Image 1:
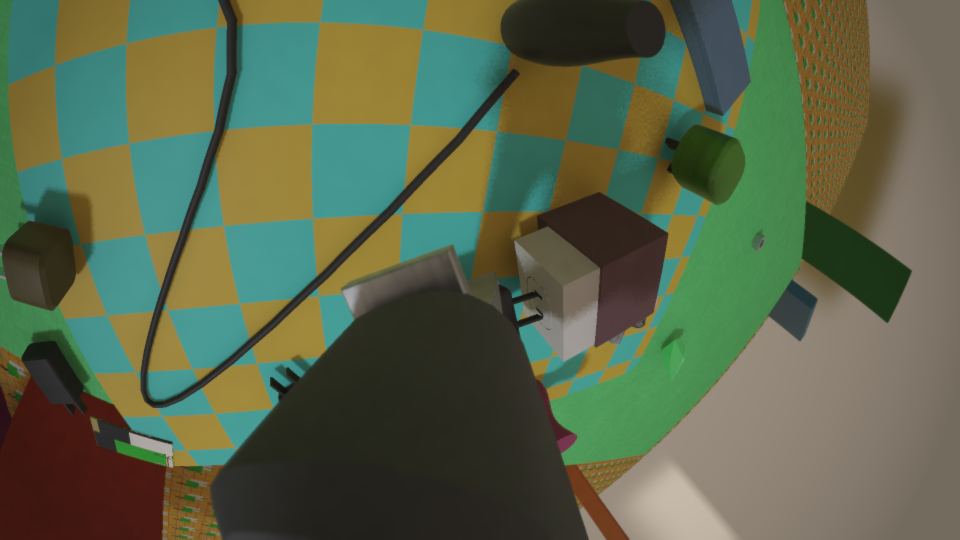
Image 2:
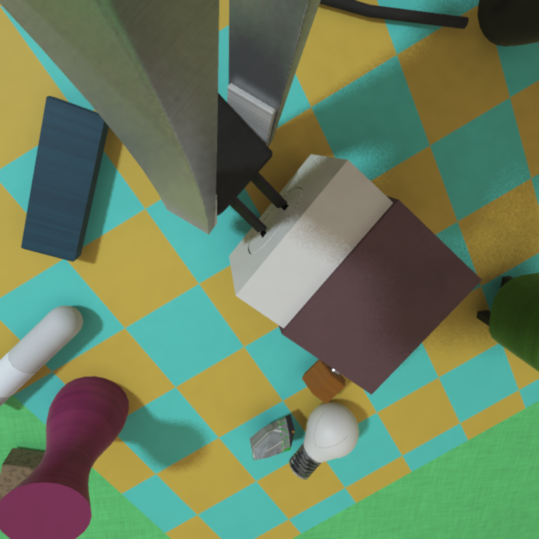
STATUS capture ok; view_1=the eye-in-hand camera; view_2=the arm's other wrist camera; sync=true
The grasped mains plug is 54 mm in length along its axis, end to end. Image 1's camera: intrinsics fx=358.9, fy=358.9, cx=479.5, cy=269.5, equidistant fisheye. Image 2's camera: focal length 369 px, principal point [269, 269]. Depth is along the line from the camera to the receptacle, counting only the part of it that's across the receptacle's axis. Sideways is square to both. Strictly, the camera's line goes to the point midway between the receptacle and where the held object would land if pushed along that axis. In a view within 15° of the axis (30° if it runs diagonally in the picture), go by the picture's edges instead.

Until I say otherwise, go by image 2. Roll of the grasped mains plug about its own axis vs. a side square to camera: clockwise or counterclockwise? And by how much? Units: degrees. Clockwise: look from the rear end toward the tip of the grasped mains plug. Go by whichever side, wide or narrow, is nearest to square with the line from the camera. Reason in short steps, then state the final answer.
Across its tip, its midline runs from [261, 232] to [284, 204]
Square to the camera, that would run from [259, 231] to [286, 204]
So it's rolled about 25° counterclockwise
Answer: 25° counterclockwise

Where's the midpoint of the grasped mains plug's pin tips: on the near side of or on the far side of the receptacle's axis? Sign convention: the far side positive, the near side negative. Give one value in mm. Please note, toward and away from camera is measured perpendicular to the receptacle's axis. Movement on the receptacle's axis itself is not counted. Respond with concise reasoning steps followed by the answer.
Image 2: tip at [273, 218], receptacle at [273, 220]
Image 1: tip at [538, 305], receptacle at [539, 303]
Let g be the gap along the axis, d the offset away from image 2's camera, and s the offset downward in image 2
s ≈ -0.4 mm
In image 2 it looks 0.7 mm out along the axis: 0.97 g + 0.25 d = 0.7
In image 1 it looks 0.5 mm across the axis (down is positive): -0.71 d + 0.71 s = 0.5
Solving: g = 1.0 mm, d = -1.1 mm
Answer: -1.1

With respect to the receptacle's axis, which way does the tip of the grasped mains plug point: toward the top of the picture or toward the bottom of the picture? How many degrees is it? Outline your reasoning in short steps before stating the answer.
Tip at [273, 218]
20 mm back along its center line: [234, 178]
If it were straight, that would be at [230, 183]
The difference has a component of 6.3 px toward the top of the picture
At about 2.86 px/mm, that's 6.3 / 2.86 = 2.2 mm
Its rear end leans asin(2.2 / 20) = 6° that way, so its tip points toward the bottom of the picture
Answer: 6° down

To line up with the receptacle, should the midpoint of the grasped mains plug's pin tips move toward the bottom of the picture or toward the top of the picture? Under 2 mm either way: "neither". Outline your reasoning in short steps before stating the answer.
Tip at [273, 218], receptacle at [273, 220]
Gap along the axis ≈ 1.0 mm
Pushed straight in, it lands at [275, 219]
Its miss has a component of 1.0 px toward the top of the picture
Scale that way ≈ 2.71 px/mm
Offset = 1.0 / 2.71 = 0.4 mm
Answer: neither

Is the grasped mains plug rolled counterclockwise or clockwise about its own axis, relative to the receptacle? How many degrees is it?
26° counterclockwise
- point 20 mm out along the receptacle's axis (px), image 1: [505, 319]
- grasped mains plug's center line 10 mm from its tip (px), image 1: [521, 310]
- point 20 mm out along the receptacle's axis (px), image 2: [231, 185]
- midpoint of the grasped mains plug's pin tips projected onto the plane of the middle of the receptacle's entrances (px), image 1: [540, 304]

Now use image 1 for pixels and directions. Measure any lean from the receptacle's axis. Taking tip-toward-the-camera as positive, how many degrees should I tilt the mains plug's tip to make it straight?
3 degrees

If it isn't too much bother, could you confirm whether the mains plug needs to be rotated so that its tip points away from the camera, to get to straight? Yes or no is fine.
No
